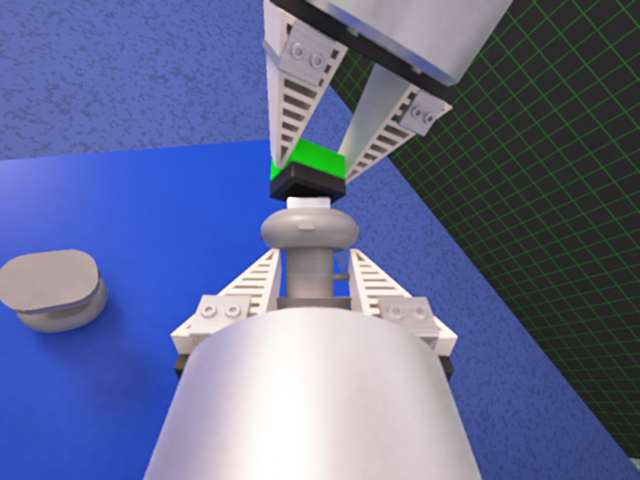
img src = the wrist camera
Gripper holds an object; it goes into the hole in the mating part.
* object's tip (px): (309, 201)
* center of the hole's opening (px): (307, 195)
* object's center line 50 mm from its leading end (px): (309, 299)
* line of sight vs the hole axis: 62°
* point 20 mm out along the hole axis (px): (306, 230)
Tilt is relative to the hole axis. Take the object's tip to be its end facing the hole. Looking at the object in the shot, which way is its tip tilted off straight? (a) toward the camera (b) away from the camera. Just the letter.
a
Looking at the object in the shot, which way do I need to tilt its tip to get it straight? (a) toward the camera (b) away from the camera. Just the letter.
b
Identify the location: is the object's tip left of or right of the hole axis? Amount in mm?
right, 1 mm
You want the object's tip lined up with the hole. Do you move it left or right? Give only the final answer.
left
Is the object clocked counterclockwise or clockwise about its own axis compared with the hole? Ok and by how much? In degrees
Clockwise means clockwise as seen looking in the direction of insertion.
counterclockwise, 36°
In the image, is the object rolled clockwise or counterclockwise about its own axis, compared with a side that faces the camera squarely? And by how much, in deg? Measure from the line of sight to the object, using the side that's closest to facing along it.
counterclockwise, 4°
